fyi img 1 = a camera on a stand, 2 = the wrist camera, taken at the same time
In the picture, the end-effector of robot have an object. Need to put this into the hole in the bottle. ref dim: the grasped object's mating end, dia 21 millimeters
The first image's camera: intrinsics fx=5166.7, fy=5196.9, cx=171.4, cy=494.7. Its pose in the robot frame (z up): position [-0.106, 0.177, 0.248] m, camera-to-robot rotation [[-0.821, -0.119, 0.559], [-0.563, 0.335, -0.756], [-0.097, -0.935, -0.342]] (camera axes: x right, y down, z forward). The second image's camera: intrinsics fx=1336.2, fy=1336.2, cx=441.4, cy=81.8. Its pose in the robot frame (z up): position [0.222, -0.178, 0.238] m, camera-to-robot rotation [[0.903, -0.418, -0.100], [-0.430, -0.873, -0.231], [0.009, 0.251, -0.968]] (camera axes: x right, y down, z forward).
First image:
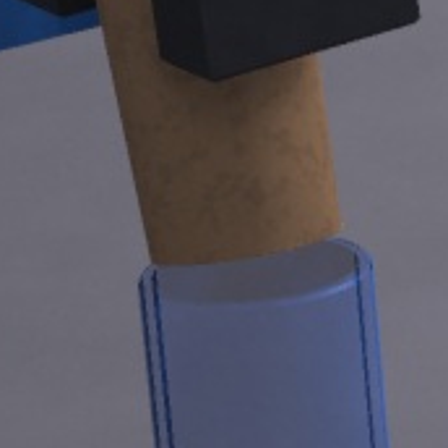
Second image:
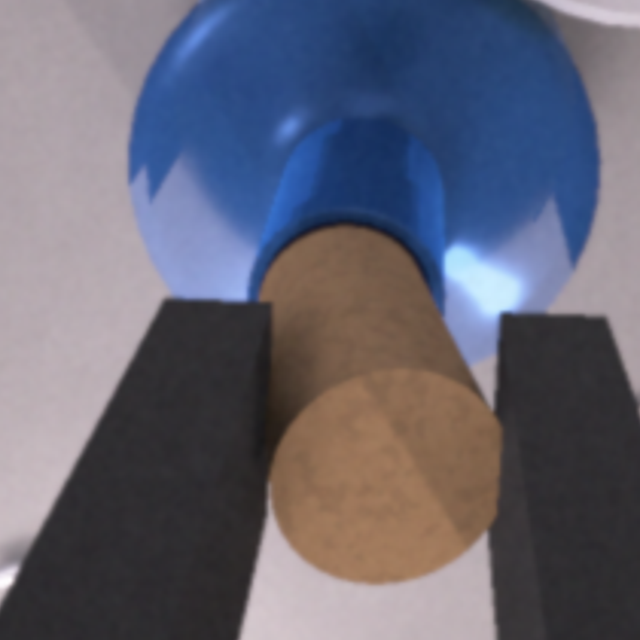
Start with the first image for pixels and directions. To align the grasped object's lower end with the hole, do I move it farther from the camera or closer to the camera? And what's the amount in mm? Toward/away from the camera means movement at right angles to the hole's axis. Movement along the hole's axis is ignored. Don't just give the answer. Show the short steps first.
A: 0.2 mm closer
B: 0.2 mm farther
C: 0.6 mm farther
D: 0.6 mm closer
The first image: tip at (246, 244), hole at (254, 268)
The second image: tip at (341, 305), hole at (346, 302)
Let g be the gap along the axis, d the offset away from the first image's camera, and s the offset to the right in the first image
s ≈ -0.6 mm
In the first image it looks 2.5 mm out along the axis: 0.95 g + 0.3 d = 2.5
In the second image it looks -0.4 mm across the axis (right is positive): 0.94 d - 0.35 s = -0.4
Solving: g = 2.8 mm, d = -0.6 mm
Final answer: C
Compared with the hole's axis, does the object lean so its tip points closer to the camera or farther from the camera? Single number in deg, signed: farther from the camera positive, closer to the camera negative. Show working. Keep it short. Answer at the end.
If it were straight, the object would be seen about 73° from end-on
It's seen about 82° from end-on
Its tail end leans 82 - 73 = 9° farther from the camera, so its tip points closer to the camera
Final answer: -9
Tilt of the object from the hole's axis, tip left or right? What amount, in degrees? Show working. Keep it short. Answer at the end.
Tip at (246, 244)
10 mm back along its center line: (229, 147)
If it were straight, that would be at (237, 150)
The difference has a component of 7.5 px left
At about 9.88 px/mm, that's 7.5 / 9.88 = 0.8 mm
Its tail end leans asin(0.8 / 10) = 5° that way, so its tip points right
Final answer: Right, 5°
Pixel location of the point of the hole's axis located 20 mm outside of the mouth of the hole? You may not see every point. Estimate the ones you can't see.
(236, 79)
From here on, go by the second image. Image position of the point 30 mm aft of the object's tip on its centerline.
(378, 434)
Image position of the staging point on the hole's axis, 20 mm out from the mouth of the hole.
(334, 379)
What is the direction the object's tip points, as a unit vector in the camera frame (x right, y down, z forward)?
[-0.19, -0.26, 0.95]
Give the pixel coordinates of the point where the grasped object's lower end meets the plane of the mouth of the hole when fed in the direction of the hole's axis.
(343, 295)
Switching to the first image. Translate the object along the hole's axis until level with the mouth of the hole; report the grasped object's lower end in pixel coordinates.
(249, 271)
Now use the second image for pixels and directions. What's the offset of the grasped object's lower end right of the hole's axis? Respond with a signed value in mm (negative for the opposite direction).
-0.5
